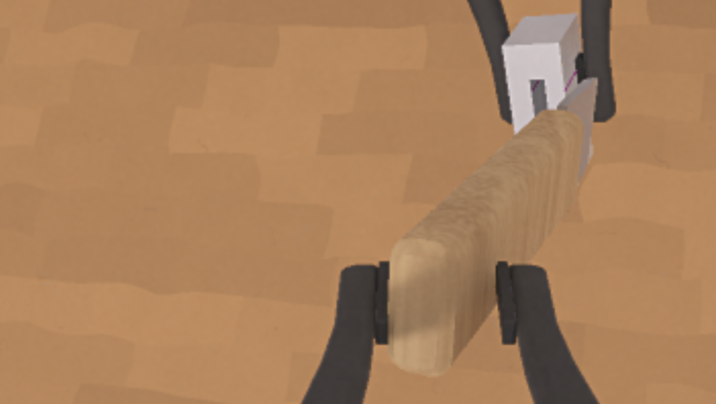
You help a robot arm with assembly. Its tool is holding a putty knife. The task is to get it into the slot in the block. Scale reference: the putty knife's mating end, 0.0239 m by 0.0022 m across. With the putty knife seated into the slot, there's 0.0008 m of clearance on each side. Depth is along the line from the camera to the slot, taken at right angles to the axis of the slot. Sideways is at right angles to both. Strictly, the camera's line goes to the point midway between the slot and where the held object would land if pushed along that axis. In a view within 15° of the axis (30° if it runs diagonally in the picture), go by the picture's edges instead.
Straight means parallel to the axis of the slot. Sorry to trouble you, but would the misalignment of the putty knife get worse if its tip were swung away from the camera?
Yes
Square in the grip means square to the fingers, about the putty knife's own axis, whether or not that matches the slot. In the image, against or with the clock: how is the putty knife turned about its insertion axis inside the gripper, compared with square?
with the clock
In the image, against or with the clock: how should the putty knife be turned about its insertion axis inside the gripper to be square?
against the clock
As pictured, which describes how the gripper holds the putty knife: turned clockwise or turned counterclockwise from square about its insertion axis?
It's held turned clockwise from square.
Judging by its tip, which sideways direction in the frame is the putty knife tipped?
Right
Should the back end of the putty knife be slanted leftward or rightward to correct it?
It should be slanted rightward.
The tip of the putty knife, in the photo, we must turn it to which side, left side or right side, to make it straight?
left
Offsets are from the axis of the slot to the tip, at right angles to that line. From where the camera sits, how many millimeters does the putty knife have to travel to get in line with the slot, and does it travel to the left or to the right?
9.9 mm, to the left
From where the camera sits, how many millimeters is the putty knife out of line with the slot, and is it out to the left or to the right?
9.9 mm, to the right
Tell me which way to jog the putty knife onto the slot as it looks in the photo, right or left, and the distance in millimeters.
Left, 9.9 millimeters
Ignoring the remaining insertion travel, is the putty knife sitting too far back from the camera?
No.
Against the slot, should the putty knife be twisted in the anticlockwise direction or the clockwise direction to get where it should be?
anticlockwise
